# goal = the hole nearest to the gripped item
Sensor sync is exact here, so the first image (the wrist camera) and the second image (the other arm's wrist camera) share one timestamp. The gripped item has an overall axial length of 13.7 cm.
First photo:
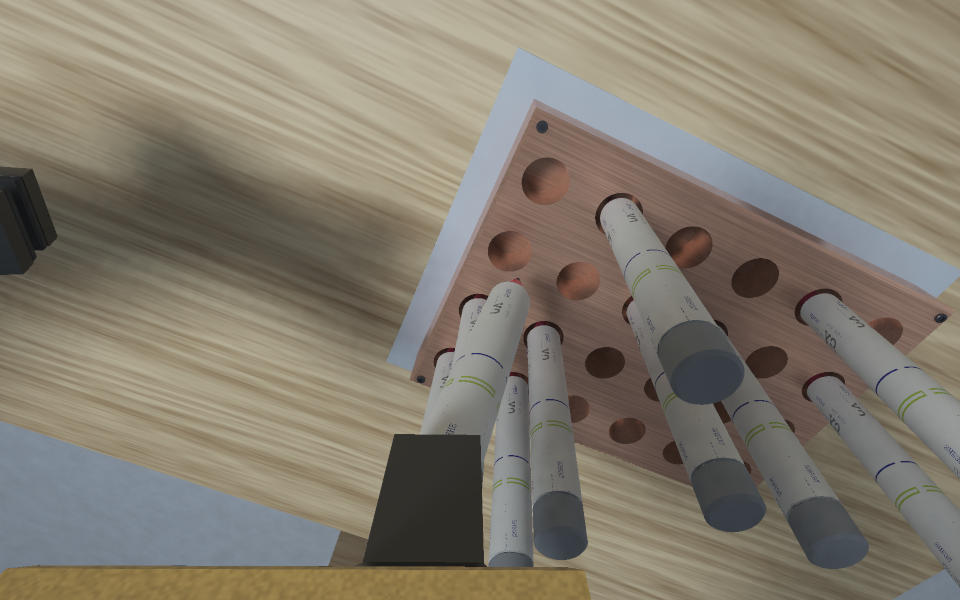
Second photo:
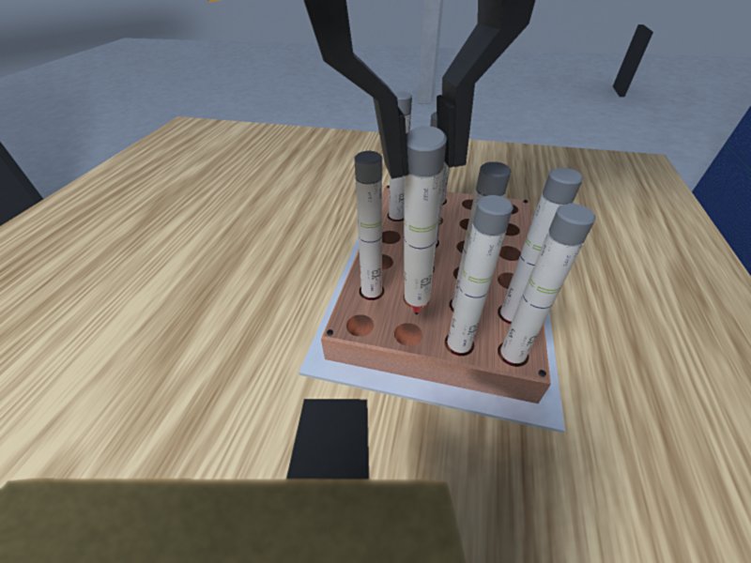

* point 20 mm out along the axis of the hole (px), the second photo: [409, 316]
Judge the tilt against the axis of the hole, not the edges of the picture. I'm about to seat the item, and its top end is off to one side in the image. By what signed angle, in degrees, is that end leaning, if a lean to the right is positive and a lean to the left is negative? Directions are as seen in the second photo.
-2°
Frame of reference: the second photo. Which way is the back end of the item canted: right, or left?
It's canted left.
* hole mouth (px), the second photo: [408, 334]
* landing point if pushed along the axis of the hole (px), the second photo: [414, 328]
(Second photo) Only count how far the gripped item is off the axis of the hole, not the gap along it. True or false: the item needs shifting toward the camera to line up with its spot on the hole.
True
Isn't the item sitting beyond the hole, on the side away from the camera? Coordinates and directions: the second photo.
Yes
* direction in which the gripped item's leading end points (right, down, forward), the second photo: [0.08, 0.59, 0.81]
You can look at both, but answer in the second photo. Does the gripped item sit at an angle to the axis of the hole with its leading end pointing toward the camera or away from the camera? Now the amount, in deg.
10 degrees away
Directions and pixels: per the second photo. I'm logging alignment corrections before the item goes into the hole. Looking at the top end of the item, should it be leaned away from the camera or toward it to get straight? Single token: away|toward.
away
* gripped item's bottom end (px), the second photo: [416, 313]
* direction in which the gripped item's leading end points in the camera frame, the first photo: [0.22, -0.42, 0.88]
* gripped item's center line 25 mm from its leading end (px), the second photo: [417, 293]
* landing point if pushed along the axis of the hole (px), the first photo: [517, 263]
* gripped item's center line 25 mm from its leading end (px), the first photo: [508, 302]
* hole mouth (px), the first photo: [509, 251]
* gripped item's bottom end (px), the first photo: [517, 279]
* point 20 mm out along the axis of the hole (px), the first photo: [509, 270]
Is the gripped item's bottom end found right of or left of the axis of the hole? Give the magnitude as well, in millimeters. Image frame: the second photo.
4 mm right
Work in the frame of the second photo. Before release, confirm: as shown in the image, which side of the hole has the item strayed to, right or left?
Right
